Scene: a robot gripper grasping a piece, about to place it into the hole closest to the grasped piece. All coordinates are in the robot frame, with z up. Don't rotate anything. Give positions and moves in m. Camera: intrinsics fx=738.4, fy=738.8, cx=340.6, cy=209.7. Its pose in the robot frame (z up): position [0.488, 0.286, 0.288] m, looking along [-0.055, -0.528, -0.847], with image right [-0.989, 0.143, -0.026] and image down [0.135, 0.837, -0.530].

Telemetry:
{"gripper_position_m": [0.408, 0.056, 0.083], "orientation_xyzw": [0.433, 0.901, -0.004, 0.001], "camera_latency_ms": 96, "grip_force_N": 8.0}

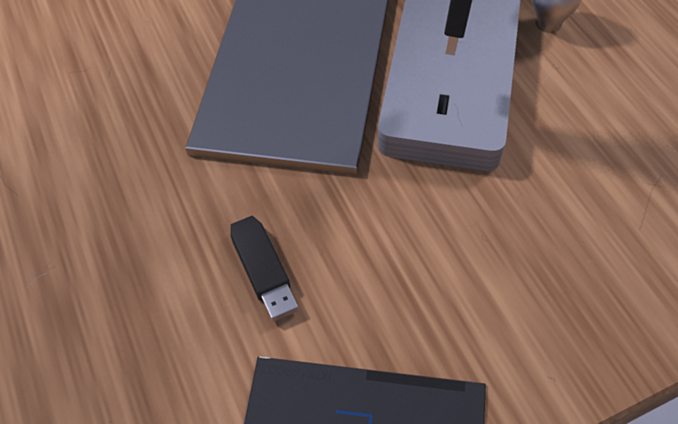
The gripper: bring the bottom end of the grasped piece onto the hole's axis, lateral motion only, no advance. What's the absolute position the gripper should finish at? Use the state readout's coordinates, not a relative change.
[0.411, 0.065, 0.083]
